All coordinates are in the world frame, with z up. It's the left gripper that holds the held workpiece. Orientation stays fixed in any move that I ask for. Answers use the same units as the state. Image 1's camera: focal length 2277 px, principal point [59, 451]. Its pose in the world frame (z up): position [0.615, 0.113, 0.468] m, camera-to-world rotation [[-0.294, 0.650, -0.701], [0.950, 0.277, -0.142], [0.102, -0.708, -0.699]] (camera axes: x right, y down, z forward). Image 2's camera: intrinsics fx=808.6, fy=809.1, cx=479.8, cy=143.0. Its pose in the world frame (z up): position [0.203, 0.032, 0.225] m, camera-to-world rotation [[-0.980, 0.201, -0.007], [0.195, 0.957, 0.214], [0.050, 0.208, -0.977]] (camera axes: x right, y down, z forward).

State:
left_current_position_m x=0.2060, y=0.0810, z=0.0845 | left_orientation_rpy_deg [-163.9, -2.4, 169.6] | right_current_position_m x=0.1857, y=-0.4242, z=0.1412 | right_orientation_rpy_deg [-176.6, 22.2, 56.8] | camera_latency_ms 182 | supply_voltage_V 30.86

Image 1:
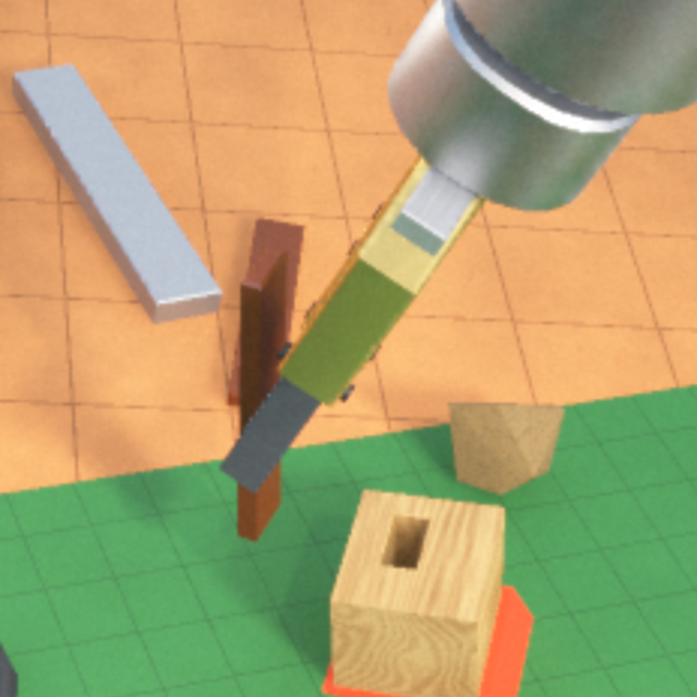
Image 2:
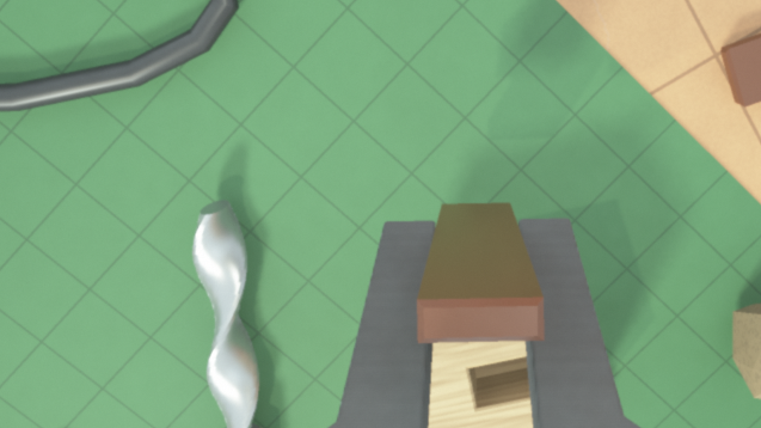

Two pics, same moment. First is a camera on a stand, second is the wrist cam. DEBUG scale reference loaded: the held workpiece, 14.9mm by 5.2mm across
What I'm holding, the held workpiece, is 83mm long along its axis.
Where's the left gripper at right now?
x=0.2060, y=0.0810, z=0.0845
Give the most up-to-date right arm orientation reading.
[-176.6, 22.2, 56.8]
